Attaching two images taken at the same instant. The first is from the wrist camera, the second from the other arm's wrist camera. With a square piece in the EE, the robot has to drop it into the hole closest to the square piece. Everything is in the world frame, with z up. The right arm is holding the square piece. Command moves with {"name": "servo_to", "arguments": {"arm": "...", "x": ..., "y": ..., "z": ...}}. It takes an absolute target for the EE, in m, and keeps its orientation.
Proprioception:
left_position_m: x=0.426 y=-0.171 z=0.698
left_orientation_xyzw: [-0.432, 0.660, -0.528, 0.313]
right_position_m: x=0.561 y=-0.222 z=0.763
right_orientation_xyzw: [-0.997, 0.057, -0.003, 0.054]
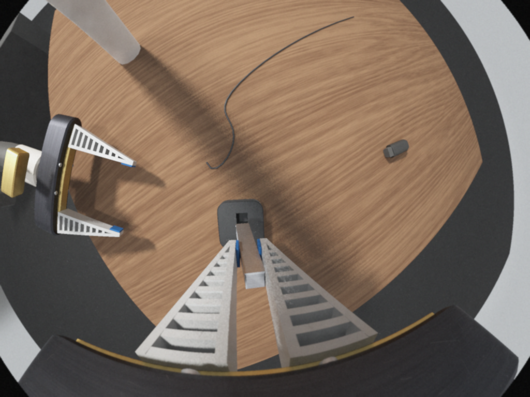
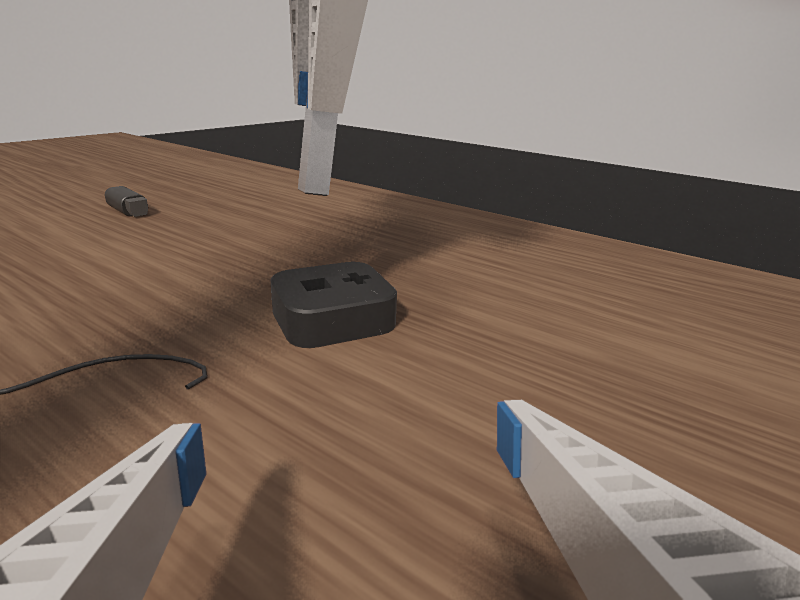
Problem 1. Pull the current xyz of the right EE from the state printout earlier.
x=0.561 y=-0.222 z=0.763

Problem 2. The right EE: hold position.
{"name": "servo_to", "arguments": {"arm": "right", "x": 0.561, "y": -0.222, "z": 0.763}}
